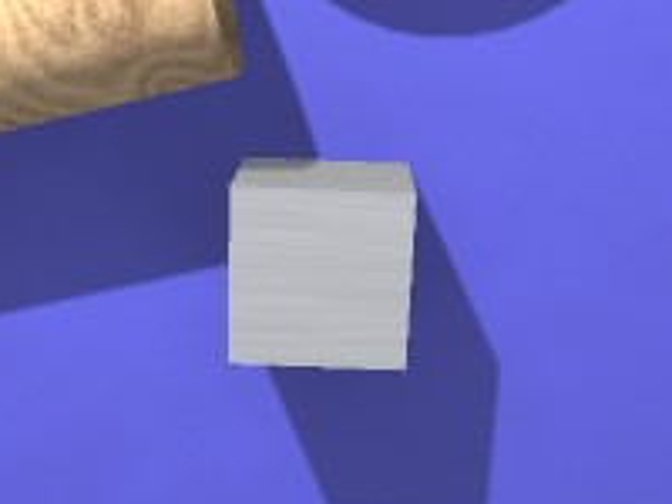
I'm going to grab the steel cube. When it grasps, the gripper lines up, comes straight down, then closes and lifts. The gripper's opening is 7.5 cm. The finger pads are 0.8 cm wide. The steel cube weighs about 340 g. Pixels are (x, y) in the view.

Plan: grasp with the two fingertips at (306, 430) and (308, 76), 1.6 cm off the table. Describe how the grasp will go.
It's held firmly, and lifts cleanly.
